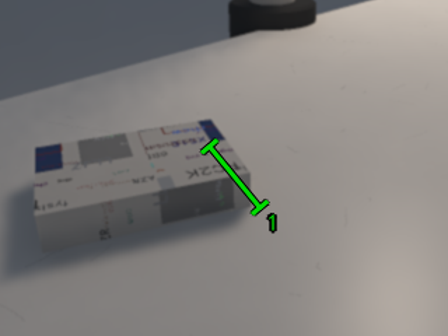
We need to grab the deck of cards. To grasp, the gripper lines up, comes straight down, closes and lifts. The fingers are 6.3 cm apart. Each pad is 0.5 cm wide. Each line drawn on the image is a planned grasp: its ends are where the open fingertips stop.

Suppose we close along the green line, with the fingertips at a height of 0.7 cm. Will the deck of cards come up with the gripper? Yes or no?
No
